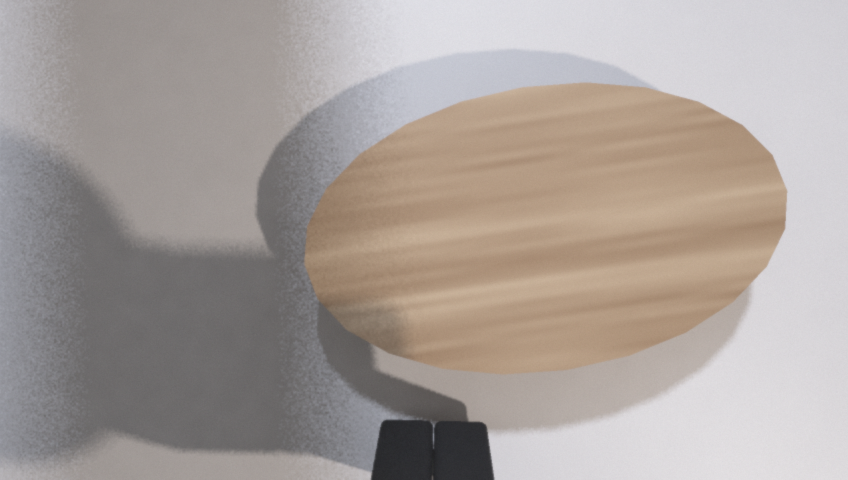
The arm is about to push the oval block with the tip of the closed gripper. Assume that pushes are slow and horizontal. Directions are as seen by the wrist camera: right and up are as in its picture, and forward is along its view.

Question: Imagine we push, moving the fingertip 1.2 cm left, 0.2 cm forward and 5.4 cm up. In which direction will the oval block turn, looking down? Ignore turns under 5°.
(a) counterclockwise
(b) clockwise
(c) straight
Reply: b

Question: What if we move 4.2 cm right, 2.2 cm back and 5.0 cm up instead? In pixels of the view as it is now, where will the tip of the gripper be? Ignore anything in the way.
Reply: (627, 252)

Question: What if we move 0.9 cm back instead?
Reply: (433, 463)
